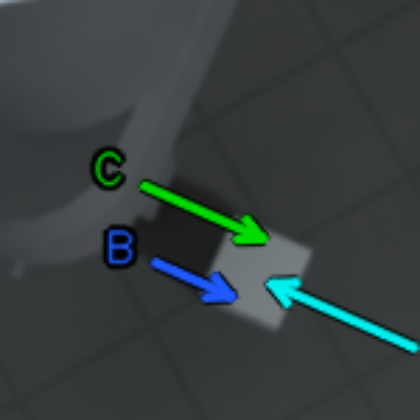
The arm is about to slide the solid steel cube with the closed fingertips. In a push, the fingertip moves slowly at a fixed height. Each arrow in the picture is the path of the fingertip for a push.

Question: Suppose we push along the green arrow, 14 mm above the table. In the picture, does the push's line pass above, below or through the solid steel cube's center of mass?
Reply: Above it

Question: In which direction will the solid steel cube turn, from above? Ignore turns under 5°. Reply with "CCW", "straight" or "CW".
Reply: CW
